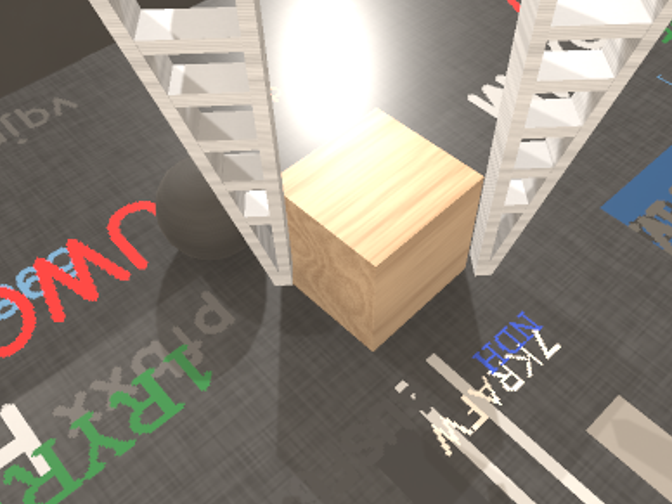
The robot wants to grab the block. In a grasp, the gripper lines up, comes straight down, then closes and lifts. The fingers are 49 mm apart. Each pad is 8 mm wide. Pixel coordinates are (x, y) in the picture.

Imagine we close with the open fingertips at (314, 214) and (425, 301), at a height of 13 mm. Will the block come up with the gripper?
Yes
